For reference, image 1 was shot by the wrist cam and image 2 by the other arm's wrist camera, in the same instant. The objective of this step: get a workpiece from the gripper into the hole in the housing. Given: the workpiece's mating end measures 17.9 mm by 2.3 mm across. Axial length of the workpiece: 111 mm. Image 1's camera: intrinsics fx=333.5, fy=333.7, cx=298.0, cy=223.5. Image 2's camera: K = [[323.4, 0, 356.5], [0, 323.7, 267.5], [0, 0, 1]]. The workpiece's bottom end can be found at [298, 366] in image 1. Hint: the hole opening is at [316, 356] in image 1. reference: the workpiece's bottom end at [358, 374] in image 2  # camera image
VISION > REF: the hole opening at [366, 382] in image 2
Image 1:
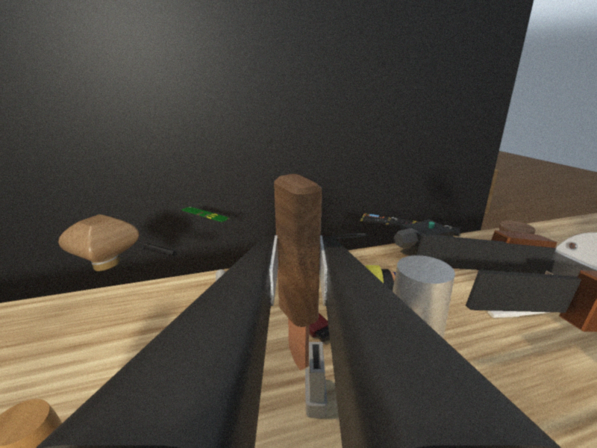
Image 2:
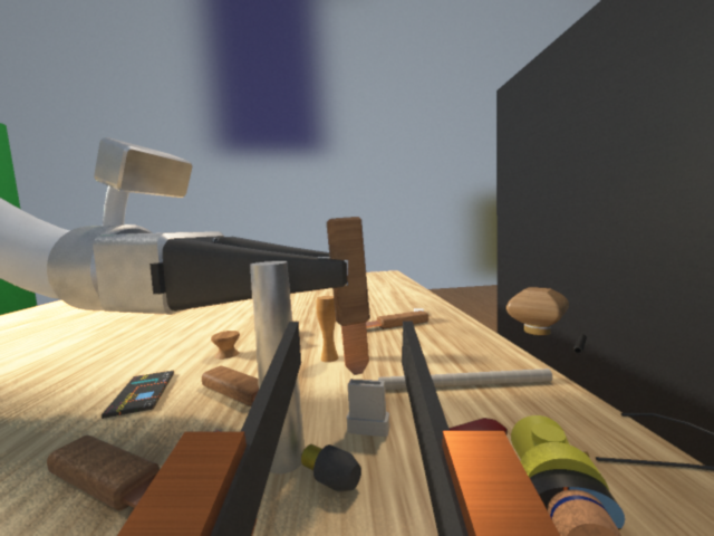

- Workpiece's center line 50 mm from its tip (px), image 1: [298, 295]
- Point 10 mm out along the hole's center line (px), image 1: [316, 343]
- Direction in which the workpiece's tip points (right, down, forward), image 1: [0.01, 0.90, 0.43]
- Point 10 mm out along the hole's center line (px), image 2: [365, 368]
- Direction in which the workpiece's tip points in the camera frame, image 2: [0.09, 0.99, 0.11]
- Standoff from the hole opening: 0.3 mm
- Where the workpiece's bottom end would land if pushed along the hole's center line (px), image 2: [358, 374]
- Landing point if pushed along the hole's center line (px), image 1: [298, 366]
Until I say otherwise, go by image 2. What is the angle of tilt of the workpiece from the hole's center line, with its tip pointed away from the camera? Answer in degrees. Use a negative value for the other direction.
-1
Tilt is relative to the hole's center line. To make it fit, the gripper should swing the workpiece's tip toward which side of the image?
Left
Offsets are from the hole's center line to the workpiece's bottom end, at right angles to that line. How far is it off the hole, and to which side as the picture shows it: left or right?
5.2 mm to the left
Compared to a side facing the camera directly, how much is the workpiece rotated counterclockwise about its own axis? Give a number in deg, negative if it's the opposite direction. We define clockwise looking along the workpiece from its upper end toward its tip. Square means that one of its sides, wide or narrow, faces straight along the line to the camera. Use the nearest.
16
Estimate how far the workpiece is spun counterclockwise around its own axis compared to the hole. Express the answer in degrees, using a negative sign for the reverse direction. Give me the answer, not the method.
32
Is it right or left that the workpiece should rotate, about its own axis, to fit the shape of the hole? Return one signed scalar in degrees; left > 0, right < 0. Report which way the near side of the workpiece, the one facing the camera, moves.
32
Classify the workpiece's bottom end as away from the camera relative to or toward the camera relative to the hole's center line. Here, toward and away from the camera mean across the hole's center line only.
Away
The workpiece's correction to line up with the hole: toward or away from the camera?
Toward
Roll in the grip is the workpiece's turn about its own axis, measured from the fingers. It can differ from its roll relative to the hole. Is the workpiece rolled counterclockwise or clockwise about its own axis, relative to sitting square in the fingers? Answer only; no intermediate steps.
Counterclockwise
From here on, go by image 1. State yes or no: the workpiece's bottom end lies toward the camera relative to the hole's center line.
Yes
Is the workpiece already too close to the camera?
Yes
